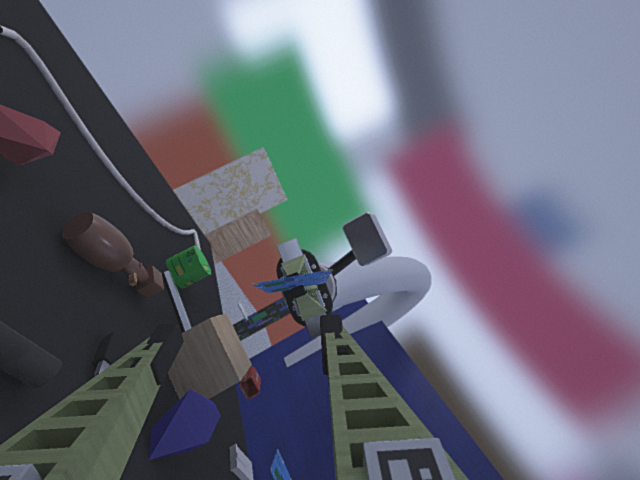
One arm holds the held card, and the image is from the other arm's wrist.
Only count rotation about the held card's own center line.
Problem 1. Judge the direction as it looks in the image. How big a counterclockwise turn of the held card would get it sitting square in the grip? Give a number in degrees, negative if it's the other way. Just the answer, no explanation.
11
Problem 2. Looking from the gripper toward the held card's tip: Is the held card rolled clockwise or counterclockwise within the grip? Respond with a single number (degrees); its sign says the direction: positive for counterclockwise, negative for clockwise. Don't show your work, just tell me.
11
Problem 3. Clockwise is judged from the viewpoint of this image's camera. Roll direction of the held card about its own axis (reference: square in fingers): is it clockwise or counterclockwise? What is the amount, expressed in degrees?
clockwise, 11°
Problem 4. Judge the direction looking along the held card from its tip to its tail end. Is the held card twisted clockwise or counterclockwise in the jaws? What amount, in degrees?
clockwise, 11°
